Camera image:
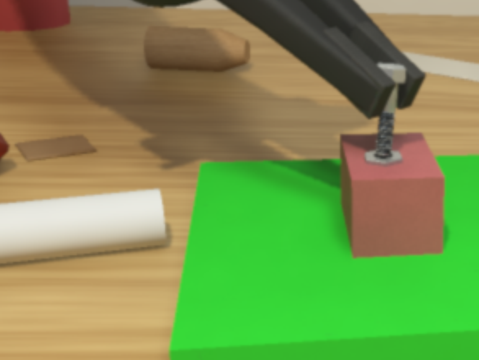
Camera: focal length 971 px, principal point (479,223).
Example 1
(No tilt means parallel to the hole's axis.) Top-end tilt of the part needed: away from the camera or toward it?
The top end needs tilting 6° toward the camera.

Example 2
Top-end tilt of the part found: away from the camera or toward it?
The top end is tilted 6° away from the camera.

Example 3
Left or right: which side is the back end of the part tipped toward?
Right

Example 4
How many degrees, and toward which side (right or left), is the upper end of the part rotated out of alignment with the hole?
5° to the right

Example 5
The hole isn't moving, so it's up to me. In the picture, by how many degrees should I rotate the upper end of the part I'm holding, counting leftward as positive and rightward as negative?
5°
